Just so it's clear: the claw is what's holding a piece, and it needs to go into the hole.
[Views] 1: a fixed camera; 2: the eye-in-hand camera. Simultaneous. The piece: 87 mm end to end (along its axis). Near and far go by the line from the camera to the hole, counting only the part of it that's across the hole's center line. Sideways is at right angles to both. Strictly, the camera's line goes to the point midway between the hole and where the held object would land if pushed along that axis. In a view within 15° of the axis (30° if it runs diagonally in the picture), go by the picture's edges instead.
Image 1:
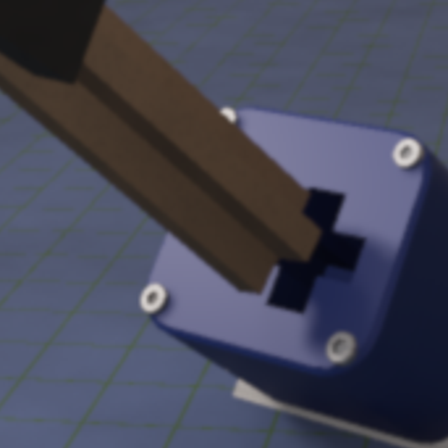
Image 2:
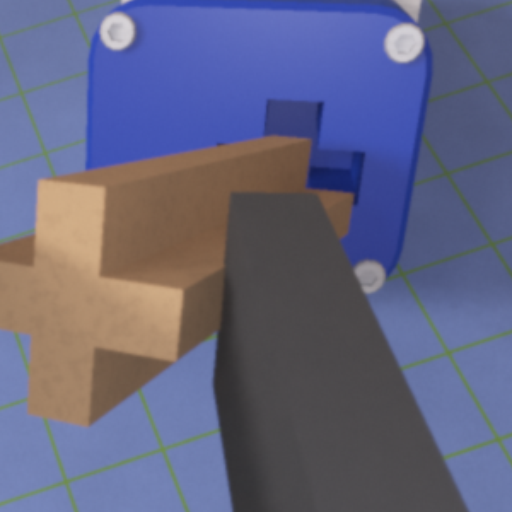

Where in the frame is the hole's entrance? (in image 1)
(306, 248)

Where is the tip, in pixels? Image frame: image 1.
(274, 241)

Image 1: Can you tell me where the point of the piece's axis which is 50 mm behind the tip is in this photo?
(107, 94)

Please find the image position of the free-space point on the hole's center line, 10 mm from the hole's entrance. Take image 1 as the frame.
(282, 229)

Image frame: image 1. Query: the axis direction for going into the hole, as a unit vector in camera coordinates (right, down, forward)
[0.47, 0.55, 0.69]

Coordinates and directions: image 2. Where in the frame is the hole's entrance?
(287, 174)

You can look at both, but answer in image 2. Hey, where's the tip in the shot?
(283, 205)

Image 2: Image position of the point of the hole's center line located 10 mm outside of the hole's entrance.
(286, 188)

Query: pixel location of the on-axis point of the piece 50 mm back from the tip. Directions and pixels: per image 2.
(190, 248)

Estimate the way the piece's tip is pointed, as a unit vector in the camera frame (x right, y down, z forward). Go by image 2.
[0.42, -0.27, 0.87]

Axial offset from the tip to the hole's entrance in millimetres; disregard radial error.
10.7 mm

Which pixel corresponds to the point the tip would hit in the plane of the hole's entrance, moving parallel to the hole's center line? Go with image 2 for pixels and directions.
(284, 189)

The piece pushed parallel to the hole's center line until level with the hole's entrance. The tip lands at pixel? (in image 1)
(300, 262)

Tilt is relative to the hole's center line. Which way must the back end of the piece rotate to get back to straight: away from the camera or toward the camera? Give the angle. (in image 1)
Toward the camera, 15°

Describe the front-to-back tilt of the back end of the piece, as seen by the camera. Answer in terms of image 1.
Leaning away from the camera
